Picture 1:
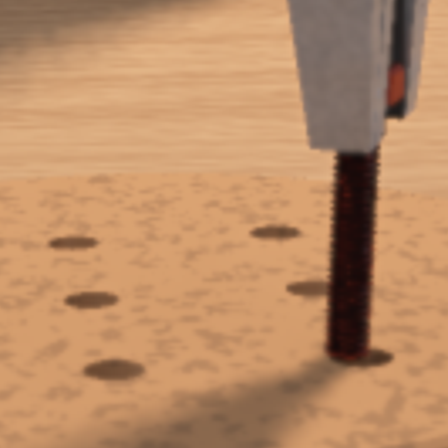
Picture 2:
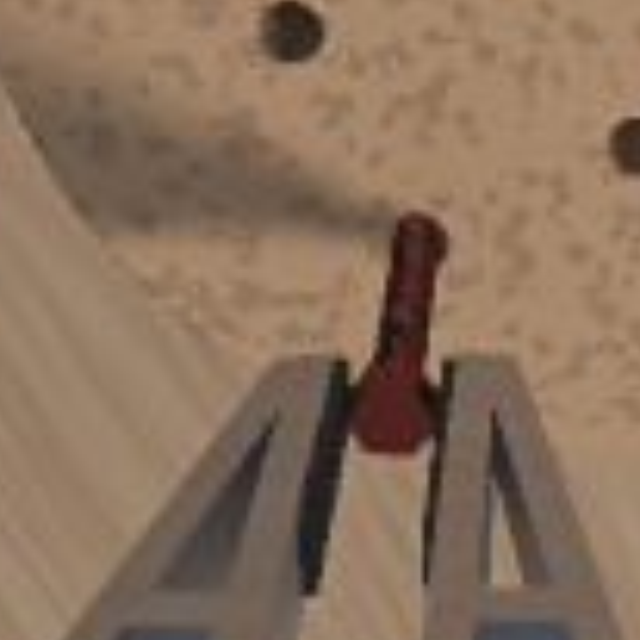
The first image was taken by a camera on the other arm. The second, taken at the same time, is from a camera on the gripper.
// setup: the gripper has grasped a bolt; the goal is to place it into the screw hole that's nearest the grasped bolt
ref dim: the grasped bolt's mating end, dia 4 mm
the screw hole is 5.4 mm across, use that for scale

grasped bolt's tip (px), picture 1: (346, 352)
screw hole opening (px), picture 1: (361, 357)
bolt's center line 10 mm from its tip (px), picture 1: (352, 240)
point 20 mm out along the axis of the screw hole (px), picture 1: (363, 127)
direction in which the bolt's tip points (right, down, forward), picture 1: [0.01, 0.96, 0.28]
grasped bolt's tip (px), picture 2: (418, 232)
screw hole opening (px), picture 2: (417, 244)
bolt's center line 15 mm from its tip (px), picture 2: (402, 339)
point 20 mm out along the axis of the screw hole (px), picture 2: (396, 383)
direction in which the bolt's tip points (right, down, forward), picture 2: [0.01, -0.40, 0.92]
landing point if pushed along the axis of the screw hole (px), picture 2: (418, 230)
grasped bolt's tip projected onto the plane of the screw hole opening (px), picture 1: (346, 355)
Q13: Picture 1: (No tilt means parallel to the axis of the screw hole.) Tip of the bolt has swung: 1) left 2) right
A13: 1
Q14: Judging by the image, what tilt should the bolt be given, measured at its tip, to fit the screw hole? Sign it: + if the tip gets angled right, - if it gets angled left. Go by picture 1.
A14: 2°
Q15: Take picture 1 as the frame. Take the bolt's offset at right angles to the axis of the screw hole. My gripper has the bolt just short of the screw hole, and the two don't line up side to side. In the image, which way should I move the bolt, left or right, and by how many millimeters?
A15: Right, 1.3 mm
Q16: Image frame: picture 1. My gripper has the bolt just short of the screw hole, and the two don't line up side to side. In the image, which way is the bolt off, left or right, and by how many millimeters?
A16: Left, 1.3 mm
